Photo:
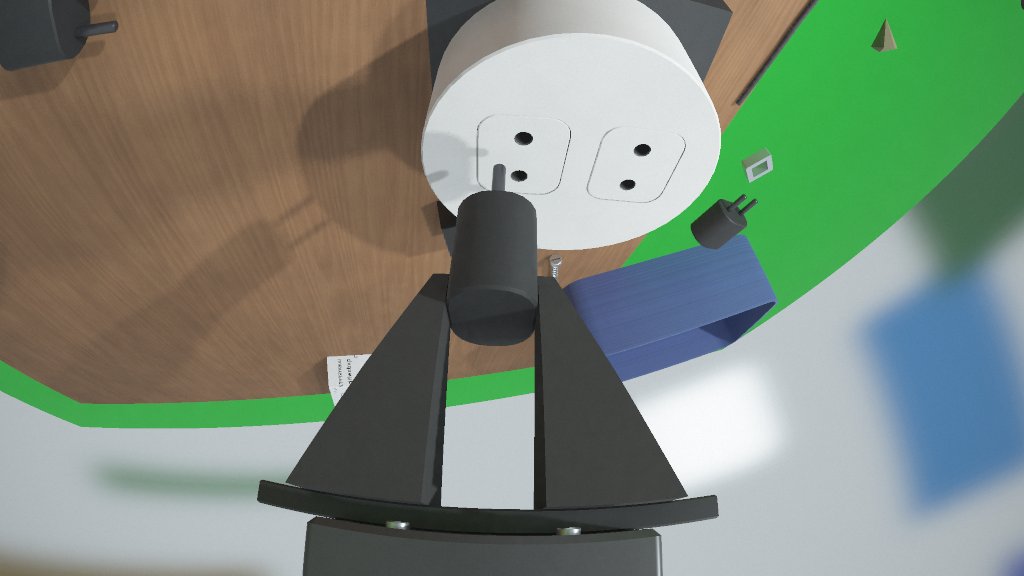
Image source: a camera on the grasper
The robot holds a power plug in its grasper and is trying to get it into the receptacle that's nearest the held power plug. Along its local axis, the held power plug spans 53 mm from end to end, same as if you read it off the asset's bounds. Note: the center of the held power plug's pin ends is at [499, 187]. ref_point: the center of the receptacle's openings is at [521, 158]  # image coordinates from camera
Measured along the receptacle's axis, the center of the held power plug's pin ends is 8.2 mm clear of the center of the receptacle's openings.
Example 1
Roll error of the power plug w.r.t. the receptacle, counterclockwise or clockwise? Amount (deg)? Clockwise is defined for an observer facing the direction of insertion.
counterclockwise, 2 degrees
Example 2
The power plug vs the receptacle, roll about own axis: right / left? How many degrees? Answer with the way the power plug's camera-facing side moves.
left, 2 degrees
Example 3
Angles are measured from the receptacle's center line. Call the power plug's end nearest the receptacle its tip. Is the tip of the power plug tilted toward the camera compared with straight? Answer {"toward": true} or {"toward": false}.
{"toward": false}
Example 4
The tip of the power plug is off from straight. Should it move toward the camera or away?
toward
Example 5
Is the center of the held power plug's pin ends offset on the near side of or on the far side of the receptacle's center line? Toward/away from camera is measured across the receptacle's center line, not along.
far side
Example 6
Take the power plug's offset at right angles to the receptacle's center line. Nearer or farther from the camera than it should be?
farther
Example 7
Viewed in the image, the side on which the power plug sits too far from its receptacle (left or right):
Left
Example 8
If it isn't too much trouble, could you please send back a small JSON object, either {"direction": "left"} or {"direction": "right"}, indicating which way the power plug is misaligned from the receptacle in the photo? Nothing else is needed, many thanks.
{"direction": "left"}
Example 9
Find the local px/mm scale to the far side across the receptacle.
2.0
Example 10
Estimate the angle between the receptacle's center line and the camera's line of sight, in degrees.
45 degrees
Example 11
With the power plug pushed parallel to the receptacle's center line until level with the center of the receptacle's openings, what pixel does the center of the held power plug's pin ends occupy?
[500, 170]
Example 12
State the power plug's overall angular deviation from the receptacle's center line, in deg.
4 degrees
